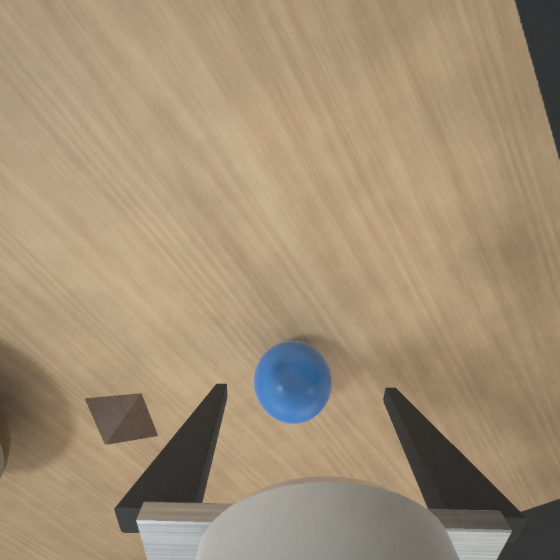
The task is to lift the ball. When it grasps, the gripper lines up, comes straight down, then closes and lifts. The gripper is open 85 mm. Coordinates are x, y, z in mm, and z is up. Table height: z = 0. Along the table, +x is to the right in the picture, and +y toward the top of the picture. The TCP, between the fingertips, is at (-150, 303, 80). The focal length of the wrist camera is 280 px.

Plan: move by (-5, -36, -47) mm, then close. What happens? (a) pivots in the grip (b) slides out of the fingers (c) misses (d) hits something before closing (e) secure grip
e
